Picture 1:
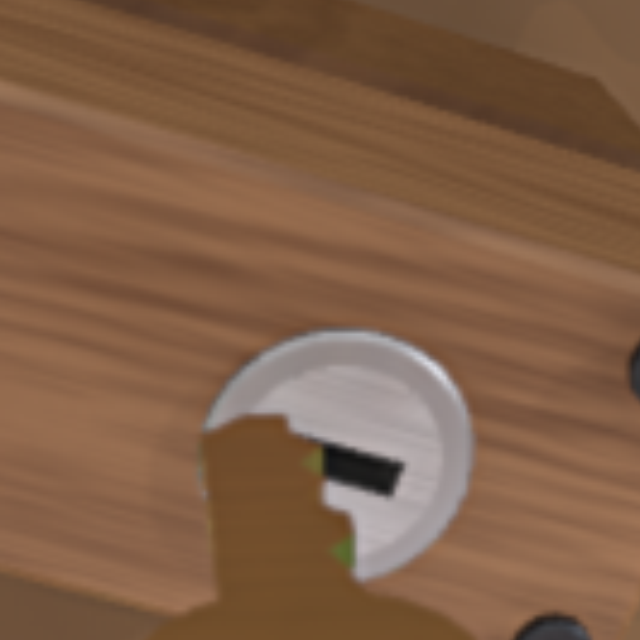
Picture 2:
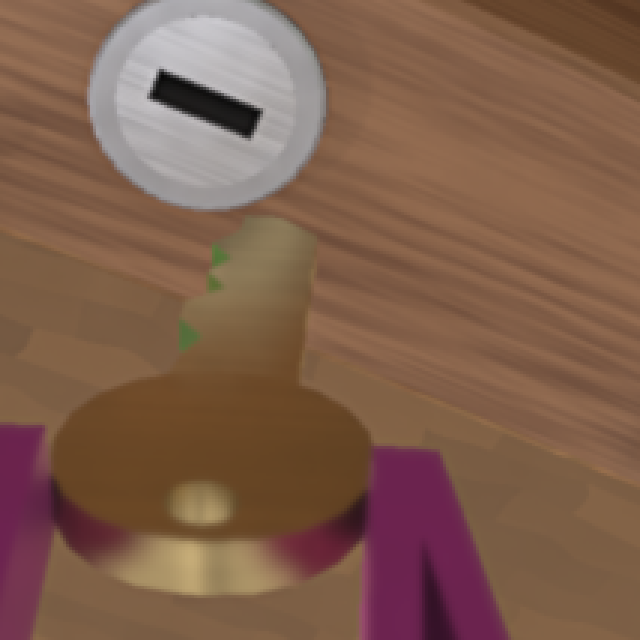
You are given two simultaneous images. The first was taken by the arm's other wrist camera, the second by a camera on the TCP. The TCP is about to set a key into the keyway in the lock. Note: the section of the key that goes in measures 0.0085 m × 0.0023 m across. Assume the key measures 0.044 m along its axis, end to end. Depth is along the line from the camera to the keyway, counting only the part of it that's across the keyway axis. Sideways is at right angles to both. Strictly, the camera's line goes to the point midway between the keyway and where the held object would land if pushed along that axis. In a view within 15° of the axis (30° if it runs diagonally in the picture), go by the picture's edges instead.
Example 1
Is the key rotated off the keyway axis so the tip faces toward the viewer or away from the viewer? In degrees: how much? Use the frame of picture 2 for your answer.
Away, 1°
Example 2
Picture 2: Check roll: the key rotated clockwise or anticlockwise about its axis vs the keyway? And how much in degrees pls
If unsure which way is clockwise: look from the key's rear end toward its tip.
Anticlockwise, 19°
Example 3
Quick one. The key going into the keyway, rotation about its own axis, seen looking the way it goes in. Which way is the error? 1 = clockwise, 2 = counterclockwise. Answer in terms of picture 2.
2
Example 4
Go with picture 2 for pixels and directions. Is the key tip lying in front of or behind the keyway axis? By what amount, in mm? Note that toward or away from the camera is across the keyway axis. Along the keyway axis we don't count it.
Behind, 4.6 mm
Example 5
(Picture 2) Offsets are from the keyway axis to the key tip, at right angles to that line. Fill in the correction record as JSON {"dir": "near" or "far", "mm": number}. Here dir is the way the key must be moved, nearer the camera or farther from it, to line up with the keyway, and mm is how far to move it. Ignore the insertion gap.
{"dir": "near", "mm": 4.6}
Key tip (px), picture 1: [264, 430]
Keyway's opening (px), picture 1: [337, 463]
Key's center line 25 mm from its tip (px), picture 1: [297, 610]
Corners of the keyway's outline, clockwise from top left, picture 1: [282, 428], [406, 462], [391, 498], [269, 465]
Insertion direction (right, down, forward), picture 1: [-0.05, -0.34, 0.94]
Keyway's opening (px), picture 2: [205, 103]
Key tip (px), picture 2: [262, 230]
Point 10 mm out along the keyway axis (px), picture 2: [184, 146]
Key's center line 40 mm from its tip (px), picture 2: [202, 527]
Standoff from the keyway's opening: 9.2 mm
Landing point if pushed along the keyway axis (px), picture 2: [276, 186]
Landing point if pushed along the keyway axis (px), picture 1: [250, 376]
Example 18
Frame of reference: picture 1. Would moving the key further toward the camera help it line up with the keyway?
No
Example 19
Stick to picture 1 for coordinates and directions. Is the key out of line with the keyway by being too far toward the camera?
Yes
